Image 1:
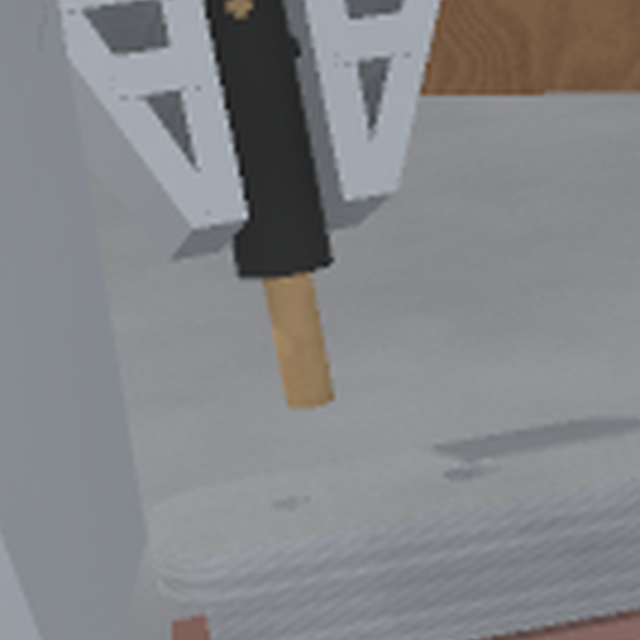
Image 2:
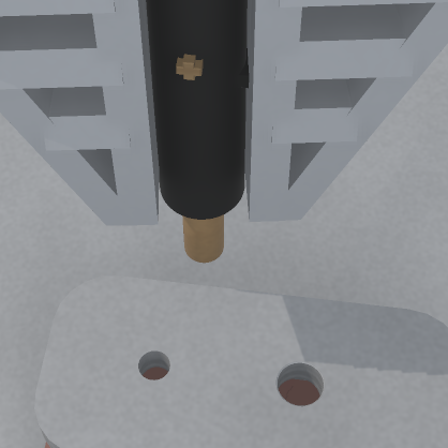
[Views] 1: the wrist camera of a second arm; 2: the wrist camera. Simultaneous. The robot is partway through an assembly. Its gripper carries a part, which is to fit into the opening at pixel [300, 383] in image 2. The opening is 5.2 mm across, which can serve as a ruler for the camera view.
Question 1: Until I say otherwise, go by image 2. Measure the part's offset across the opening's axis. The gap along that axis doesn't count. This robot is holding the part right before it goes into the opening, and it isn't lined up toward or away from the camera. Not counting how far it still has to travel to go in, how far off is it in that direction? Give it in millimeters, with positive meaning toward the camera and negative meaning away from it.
-14 mm
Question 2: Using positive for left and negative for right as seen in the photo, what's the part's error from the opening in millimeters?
+12 mm
